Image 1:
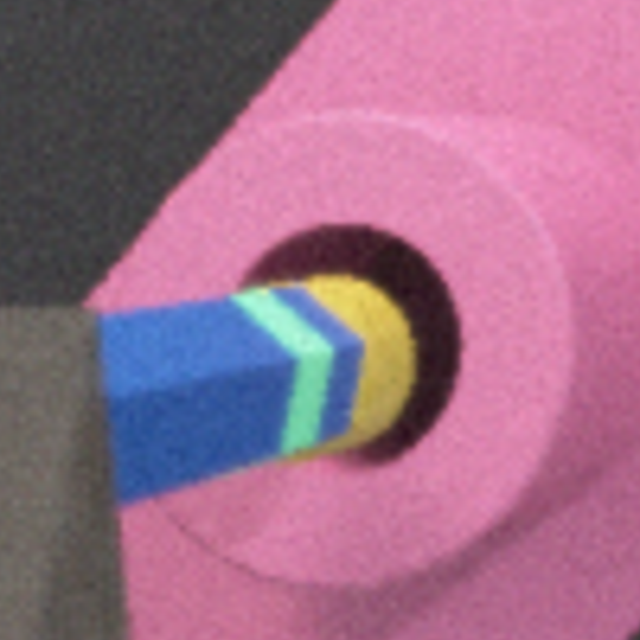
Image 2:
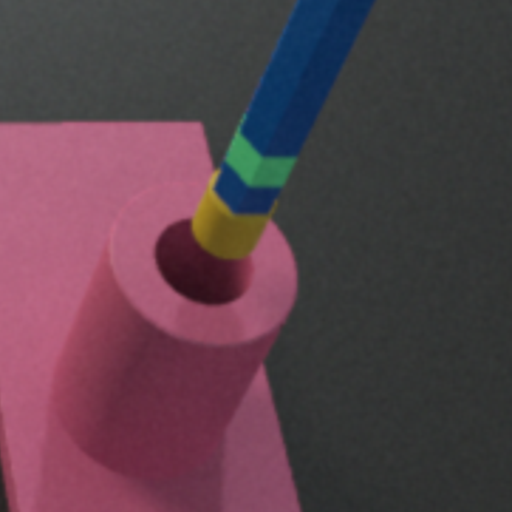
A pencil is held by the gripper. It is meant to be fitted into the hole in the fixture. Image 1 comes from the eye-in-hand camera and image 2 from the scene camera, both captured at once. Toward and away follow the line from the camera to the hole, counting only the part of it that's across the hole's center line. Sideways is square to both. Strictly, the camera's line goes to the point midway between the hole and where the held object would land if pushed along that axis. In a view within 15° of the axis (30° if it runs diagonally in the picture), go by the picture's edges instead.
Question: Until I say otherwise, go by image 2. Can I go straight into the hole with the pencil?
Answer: Yes. It's lined up and straight, so slide it straight in.
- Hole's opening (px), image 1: [339, 349]
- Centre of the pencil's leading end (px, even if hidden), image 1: [334, 362]
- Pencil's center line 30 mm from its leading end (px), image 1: [186, 396]
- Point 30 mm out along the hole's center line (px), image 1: [199, 379]
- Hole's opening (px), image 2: [204, 261]
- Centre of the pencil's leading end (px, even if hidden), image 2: [223, 233]
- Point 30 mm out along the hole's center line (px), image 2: [260, 143]
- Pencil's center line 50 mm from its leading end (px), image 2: [324, 23]
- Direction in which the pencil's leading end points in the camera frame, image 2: [-0.13, 0.66, 0.74]
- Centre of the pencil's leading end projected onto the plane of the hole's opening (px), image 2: [212, 258]
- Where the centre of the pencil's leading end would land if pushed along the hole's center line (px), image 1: [361, 356]
